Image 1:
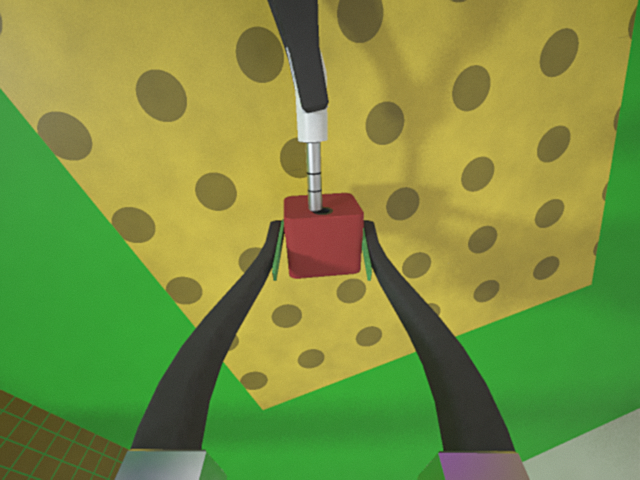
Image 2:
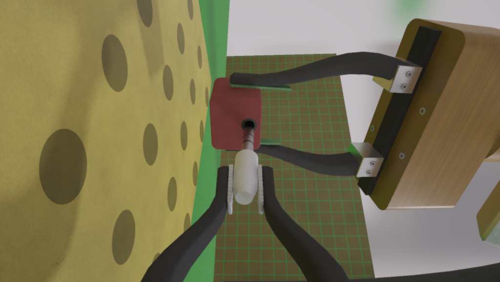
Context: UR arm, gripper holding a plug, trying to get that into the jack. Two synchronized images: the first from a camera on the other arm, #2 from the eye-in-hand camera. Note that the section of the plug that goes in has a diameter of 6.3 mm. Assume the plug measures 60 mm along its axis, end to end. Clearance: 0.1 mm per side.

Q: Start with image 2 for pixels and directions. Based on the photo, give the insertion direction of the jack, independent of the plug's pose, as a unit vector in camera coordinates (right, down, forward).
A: [0.00, -0.53, 0.85]
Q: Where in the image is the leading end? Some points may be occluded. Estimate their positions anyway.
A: [248, 130]
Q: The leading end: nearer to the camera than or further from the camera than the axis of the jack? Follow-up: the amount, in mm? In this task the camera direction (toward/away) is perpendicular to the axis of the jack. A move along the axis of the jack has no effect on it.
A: 3 mm further
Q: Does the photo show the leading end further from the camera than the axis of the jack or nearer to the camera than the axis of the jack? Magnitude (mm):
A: 3 mm further
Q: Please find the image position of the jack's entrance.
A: [249, 125]
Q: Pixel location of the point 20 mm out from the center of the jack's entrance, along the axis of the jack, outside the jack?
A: [249, 143]
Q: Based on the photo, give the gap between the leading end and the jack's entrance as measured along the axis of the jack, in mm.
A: 1
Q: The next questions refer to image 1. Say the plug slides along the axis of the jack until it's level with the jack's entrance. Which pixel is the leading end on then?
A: [315, 211]
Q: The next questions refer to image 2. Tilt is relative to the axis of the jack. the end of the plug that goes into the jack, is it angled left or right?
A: right
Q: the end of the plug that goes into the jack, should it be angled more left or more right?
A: left
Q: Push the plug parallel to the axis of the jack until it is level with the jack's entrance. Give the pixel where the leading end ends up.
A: [248, 130]
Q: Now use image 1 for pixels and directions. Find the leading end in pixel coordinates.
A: [315, 210]
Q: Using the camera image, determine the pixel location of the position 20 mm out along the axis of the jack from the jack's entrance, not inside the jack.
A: [321, 166]
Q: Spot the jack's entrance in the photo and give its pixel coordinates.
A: [322, 210]
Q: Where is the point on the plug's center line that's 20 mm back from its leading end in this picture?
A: [313, 165]
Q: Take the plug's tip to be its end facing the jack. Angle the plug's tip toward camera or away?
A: away
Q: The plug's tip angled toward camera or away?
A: toward
